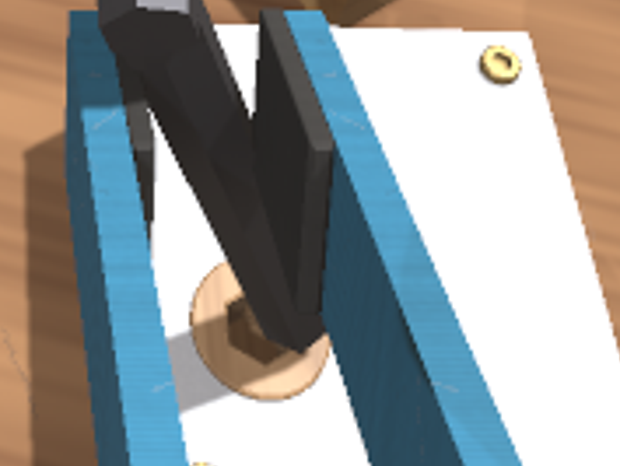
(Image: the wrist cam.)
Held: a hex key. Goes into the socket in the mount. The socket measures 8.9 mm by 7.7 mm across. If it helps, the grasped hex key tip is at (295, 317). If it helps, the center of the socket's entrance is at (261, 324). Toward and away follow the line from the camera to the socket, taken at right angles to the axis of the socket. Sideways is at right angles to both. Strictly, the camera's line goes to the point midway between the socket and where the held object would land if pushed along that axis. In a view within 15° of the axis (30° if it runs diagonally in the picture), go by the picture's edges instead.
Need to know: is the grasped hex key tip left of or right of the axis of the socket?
Right
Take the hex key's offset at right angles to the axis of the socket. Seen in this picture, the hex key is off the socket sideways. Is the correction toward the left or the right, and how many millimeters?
Toward the left, 3.1 mm
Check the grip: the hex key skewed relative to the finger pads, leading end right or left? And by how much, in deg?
Right, 19 degrees
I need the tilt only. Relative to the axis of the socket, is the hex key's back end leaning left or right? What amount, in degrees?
Left, 17 degrees
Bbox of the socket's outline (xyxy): [227, 288, 295, 360]
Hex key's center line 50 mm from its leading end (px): (209, 129)
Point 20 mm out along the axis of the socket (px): (294, 256)
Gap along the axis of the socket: 0.0024 m
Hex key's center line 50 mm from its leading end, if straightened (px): (401, 120)
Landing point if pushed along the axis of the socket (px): (291, 325)
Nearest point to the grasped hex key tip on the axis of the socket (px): (265, 316)
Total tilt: 21 degrees
